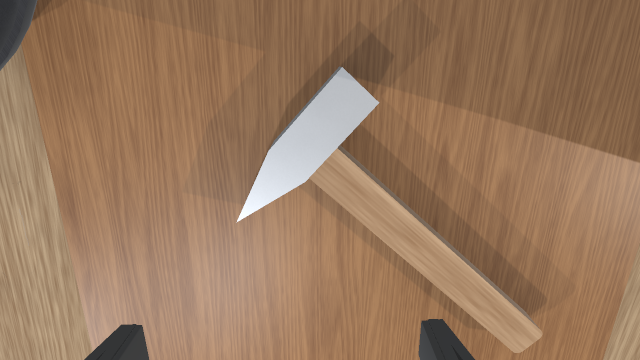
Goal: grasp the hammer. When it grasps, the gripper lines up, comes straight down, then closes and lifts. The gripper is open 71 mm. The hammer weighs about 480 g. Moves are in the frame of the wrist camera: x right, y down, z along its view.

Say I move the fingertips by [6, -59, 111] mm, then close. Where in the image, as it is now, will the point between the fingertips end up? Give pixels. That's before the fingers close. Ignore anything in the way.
[314, 149]

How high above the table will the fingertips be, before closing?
14 mm

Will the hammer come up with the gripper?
Yes
